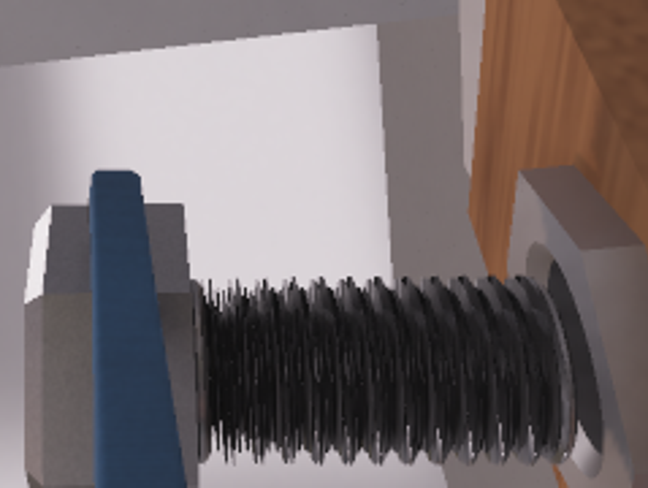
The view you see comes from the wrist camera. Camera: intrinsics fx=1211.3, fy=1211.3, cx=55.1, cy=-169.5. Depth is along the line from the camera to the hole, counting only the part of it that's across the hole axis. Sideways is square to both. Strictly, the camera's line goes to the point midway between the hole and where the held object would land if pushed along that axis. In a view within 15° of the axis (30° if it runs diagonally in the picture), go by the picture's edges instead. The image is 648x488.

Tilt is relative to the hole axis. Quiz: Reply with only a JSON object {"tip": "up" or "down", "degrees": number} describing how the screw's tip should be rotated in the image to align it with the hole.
{"tip": "up", "degrees": 5}
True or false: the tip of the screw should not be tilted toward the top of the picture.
False
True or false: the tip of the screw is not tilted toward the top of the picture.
True
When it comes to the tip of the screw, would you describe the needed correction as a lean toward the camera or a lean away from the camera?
Toward
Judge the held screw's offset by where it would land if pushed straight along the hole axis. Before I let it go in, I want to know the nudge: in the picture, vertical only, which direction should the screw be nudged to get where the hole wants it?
Up
